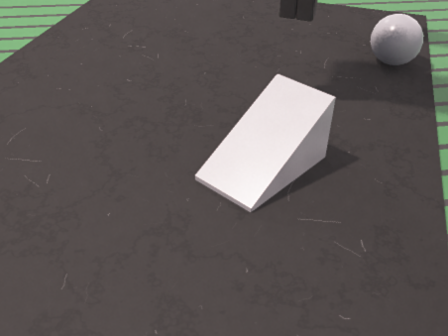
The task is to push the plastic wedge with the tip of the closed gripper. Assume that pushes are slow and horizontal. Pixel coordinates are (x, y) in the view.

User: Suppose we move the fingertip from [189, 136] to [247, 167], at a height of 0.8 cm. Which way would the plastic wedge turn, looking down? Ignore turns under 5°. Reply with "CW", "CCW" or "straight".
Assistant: CCW
